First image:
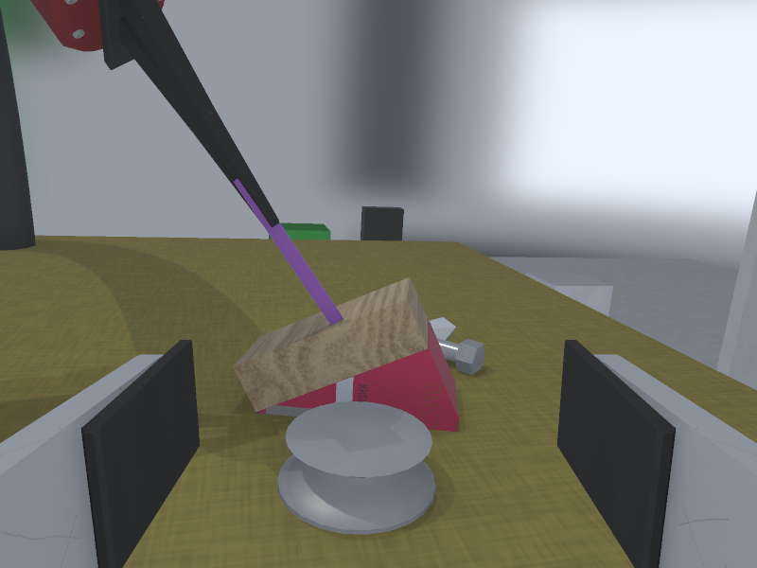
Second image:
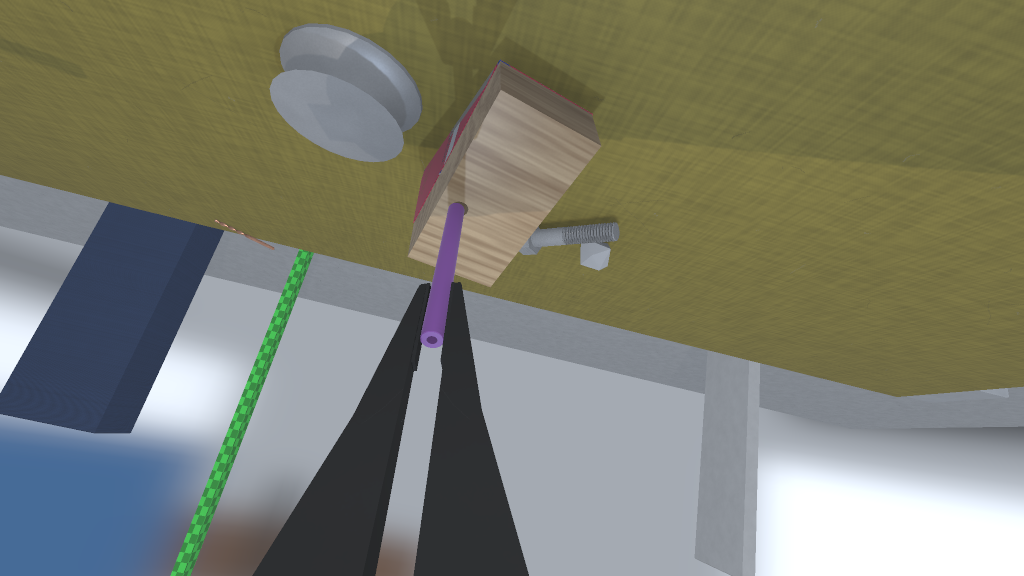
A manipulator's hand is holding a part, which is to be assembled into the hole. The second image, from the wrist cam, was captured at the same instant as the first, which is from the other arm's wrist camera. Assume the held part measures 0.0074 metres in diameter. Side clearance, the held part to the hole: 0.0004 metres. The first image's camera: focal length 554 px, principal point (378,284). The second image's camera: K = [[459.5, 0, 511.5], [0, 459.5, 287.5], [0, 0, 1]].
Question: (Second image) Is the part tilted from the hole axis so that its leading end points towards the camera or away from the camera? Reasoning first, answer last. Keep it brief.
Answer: If it were straight, the part would be seen about 38° from end-on
It's seen about 29° from end-on
Its back end leans 38 - 29 = 9° towards the camera, so its leading end points away from the camera
So: Away
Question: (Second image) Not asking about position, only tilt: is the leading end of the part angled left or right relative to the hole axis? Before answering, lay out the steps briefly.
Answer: Leading end at (456,210)
50 mm back along its center line: (444,275)
If it were straight, that would be at (448,291)
The difference has a component of 5.9 px left
At about 2.71 px/mm, that's 5.9 / 2.71 = 2.2 mm
Its back end leans asin(2.2 / 50) = 3° that way, so its leading end points right
So: Right
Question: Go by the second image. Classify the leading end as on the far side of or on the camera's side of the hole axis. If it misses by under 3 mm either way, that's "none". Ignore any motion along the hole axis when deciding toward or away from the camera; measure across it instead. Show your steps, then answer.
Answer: The second image: leading end at (456,210), hole at (459,208)
The first image: leading end at (336,320), hole at (336,321)
Let g be the gap along the axis, d the offset away from the second image's camera, and s the offset to the right in the second image
s ≈ -1.3 mm
In the second image it looks 0.7 mm out along the axis: 0.61 g + 0.79 d = 0.7
In the first image it looks 0.5 mm out along the axis: 0.98 g + 0.02 d + 0.22 s = 0.5
Solving: g = 0.8 mm, d = 0.3 mm
So: none
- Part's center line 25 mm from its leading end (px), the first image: (309,280)
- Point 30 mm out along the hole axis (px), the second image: (455,254)
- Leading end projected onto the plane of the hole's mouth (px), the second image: (456,209)
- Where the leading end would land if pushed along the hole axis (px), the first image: (337,321)
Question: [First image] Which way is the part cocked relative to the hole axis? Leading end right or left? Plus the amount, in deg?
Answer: 9° right
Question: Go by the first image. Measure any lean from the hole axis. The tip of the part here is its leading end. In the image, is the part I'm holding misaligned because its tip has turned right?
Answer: Yes
